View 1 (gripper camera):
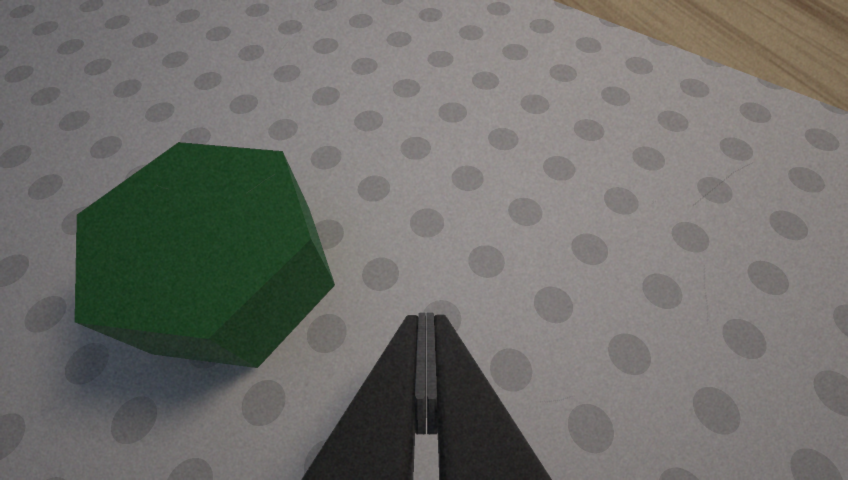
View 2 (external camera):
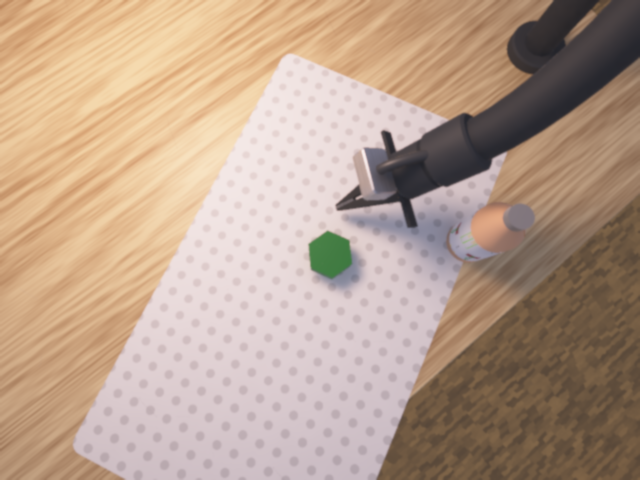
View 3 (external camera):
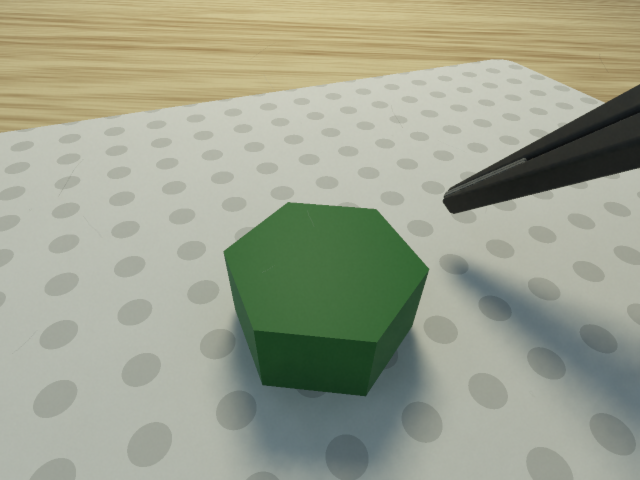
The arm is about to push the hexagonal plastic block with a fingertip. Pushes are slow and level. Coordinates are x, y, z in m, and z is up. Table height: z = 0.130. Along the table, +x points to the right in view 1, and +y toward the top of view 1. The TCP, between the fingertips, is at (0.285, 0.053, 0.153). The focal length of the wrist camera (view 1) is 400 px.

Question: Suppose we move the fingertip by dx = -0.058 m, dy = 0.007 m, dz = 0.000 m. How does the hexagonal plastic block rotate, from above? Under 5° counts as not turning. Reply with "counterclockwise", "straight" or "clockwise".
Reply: clockwise

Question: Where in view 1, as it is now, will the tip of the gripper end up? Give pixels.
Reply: (218, 301)

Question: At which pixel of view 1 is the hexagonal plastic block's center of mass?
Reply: (217, 253)
